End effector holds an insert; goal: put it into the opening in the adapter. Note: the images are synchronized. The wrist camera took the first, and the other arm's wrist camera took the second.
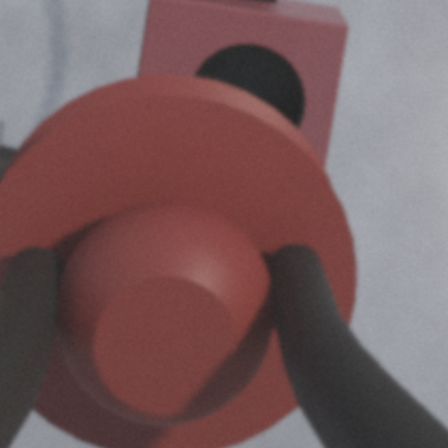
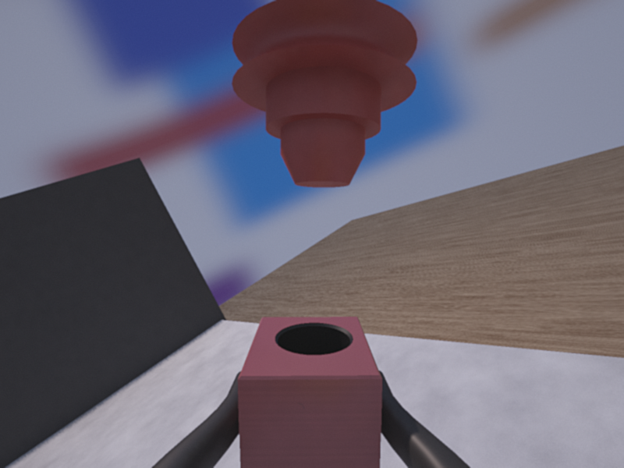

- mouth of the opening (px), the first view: x=246, y=101
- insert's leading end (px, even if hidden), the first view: x=165, y=178
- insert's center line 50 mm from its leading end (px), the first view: x=165, y=318
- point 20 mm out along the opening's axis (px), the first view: x=246, y=125
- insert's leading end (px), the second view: x=322, y=184
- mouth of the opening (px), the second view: x=313, y=337
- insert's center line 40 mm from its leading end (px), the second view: x=323, y=51
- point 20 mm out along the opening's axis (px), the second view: x=313, y=283
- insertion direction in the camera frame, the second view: [0.00, 0.99, 0.12]
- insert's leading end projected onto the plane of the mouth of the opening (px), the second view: x=322, y=355
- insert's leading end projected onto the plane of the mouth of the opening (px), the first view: x=186, y=101

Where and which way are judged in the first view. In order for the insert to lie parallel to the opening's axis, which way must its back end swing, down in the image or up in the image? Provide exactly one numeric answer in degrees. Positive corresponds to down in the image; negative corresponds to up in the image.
-2

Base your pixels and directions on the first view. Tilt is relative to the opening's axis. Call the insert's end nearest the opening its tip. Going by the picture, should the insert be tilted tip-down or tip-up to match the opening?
tip-down

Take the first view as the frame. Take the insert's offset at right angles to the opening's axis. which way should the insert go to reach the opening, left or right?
right

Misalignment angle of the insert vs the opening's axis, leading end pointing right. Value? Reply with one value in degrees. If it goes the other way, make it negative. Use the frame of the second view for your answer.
-1

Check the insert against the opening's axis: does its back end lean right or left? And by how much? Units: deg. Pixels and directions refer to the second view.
right, 1°
